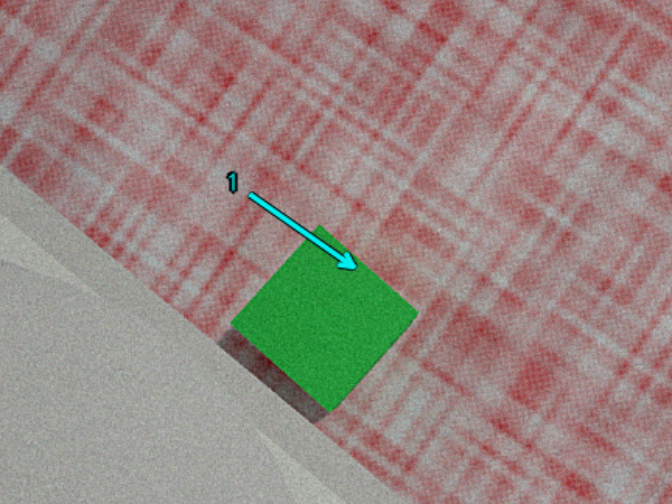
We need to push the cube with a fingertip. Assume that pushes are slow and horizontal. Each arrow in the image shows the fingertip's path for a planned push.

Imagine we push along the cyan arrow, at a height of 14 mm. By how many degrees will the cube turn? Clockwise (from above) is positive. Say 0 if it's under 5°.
26
